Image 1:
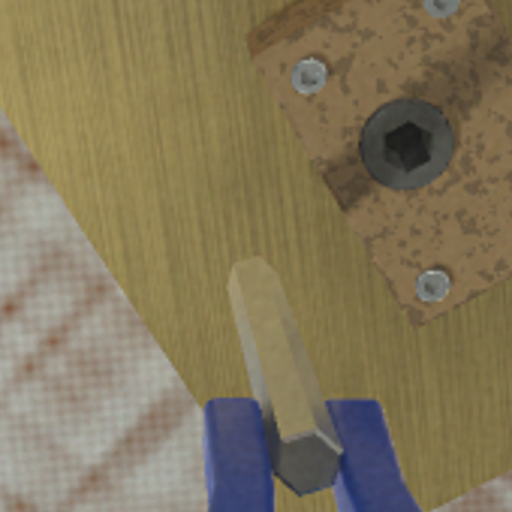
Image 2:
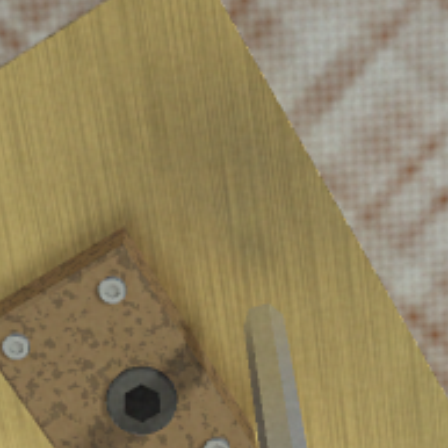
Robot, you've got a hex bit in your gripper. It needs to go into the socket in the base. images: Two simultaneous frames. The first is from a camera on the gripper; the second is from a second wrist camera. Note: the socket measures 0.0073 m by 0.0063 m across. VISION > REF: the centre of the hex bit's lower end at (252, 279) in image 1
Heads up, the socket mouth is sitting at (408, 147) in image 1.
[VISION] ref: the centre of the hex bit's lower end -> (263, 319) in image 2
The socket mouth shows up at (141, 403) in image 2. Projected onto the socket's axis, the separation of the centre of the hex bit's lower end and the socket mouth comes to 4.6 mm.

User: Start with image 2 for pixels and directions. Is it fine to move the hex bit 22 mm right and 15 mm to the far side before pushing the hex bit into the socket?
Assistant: No. That move goes the wrong way. Swing the hex bit's tail end 10.1° to the near side, pivoting on its tip. Roll it 13.8° counterclockwise, as seen from its tail end. Move the hex bit 22 mm left and 15 mm to the far side. Then guide it straight in.
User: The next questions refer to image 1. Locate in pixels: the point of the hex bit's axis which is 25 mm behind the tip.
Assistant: (266, 326)
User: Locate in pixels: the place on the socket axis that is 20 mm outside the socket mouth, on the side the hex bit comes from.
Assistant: (433, 201)
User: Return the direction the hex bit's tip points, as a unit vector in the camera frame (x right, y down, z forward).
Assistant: [-0.01, -0.22, 0.98]
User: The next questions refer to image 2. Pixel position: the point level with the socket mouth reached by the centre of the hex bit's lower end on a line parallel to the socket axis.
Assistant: (261, 310)
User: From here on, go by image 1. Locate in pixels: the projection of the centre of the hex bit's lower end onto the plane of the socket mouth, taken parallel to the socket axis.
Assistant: (249, 266)
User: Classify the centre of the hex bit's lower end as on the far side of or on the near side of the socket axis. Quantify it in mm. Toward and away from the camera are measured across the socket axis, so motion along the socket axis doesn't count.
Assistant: 9 mm to the far side
